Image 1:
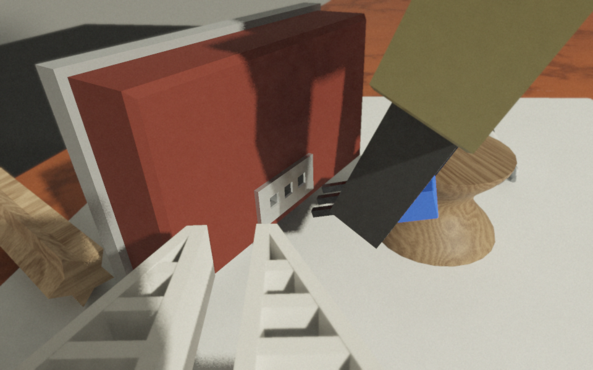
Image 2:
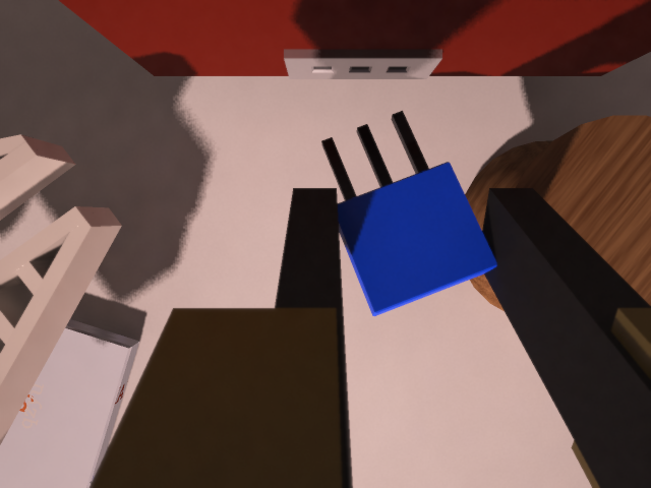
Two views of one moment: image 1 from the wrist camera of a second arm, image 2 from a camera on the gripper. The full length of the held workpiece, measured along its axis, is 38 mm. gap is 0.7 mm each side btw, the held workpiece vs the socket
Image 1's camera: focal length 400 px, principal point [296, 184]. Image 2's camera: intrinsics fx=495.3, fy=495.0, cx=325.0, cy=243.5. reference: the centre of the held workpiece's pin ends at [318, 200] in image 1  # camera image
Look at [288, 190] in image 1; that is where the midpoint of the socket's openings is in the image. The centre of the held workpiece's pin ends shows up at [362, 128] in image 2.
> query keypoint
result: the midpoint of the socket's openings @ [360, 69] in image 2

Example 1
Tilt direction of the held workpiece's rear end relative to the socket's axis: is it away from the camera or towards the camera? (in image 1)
Away
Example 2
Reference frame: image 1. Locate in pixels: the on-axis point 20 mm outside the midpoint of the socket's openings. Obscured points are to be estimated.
[337, 207]
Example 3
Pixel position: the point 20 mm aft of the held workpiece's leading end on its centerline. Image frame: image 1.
[376, 191]
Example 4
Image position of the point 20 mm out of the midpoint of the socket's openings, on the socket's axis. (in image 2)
[360, 164]
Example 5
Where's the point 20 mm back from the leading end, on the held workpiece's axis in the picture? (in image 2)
[398, 211]
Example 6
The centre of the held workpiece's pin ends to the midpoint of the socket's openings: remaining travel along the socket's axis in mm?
12.2 mm
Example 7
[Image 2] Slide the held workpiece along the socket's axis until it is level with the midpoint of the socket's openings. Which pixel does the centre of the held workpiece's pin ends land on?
[362, 69]
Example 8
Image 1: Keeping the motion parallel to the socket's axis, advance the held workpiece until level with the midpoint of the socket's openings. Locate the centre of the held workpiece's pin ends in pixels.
[289, 190]
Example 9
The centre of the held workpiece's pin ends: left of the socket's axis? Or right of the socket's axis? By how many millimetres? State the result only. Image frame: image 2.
0.4 mm right
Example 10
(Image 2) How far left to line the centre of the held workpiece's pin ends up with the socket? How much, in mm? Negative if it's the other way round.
0.4
